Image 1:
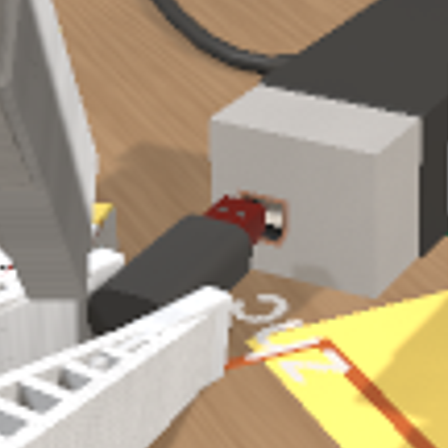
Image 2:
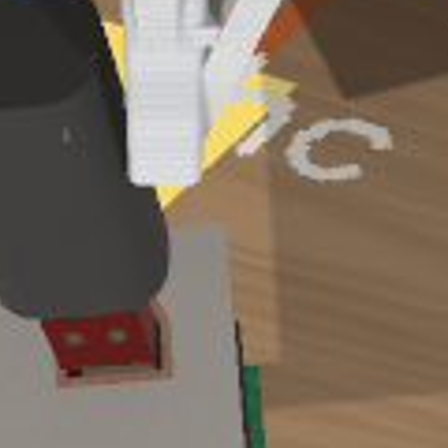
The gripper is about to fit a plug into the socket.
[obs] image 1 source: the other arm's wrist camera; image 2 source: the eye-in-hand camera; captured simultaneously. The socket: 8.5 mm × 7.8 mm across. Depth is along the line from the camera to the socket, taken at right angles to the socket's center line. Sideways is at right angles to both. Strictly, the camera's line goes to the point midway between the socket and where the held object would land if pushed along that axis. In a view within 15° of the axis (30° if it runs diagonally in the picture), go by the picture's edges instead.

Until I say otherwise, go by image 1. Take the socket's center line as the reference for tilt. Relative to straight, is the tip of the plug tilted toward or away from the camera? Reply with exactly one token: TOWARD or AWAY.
AWAY
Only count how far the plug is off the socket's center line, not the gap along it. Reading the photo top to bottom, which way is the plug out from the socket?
Toward the top
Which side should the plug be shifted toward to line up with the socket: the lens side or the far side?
the far side
